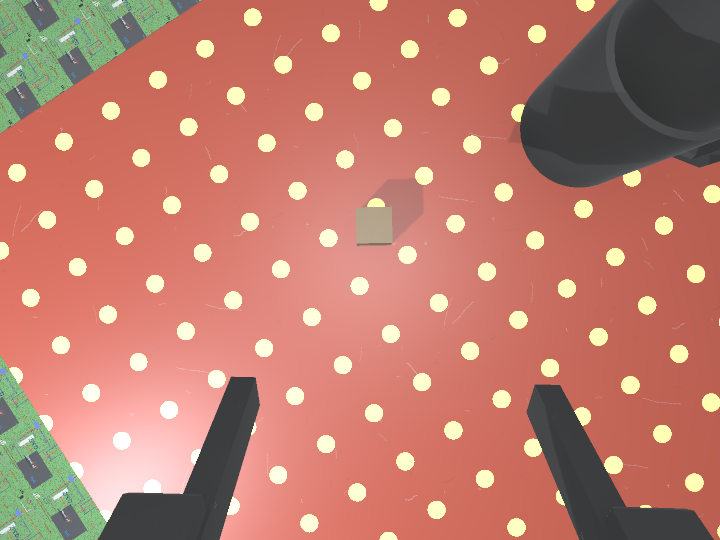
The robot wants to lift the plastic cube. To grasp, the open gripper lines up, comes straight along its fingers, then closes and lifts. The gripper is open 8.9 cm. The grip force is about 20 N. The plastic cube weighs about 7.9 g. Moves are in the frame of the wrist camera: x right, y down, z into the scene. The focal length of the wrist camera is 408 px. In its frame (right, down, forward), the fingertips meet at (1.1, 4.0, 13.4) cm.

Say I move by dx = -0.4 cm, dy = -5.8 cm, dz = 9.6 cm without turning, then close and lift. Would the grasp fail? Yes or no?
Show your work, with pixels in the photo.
Open fingertips: (294, 237) and (452, 241)
Their height above the table: 2.4 cm
Way in: clear.
Between the pads: nothing. They close 0.2 cm short of it.
Answer: Yes

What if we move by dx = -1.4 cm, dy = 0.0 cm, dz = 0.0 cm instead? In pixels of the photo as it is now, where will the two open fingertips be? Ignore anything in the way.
(216, 389) and (486, 396)

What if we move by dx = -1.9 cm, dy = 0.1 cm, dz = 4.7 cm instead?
(241, 361) and (441, 366)
